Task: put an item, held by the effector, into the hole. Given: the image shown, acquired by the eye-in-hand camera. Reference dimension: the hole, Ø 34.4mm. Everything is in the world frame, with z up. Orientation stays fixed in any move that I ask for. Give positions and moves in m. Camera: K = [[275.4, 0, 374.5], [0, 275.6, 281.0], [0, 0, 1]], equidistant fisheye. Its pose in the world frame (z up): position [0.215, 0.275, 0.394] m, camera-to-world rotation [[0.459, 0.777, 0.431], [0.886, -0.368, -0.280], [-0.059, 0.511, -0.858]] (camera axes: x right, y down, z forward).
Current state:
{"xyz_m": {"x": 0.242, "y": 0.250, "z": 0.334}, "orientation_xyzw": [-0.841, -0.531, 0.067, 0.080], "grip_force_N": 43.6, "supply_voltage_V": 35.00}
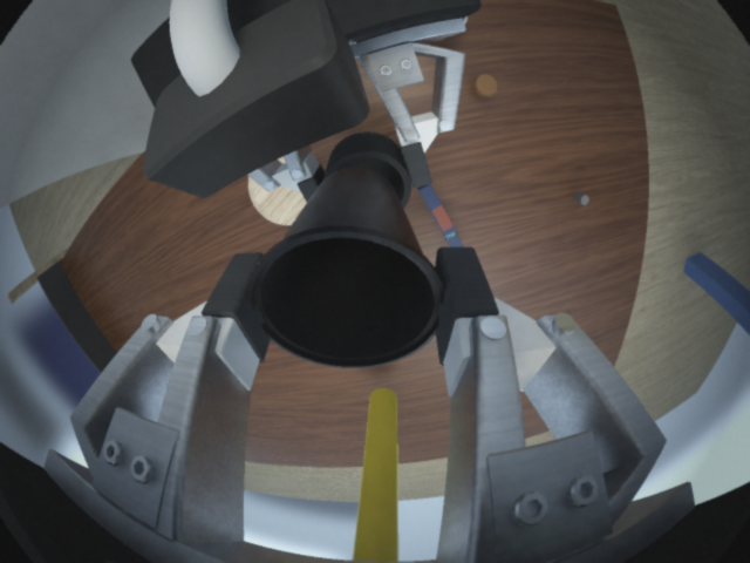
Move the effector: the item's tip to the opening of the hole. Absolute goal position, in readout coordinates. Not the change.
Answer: {"x": 0.242, "y": 0.252, "z": 0.309}
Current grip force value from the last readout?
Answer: 43.6 N
